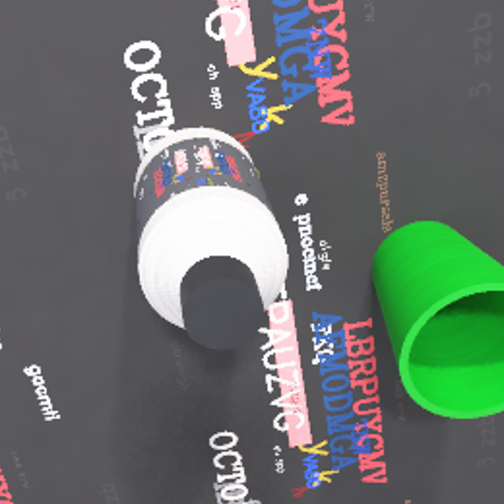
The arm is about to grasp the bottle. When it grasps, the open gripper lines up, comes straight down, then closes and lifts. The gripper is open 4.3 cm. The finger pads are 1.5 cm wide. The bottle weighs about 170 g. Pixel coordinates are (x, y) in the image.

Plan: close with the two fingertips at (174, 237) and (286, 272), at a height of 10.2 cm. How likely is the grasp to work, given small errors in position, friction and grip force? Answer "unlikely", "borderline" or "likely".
borderline
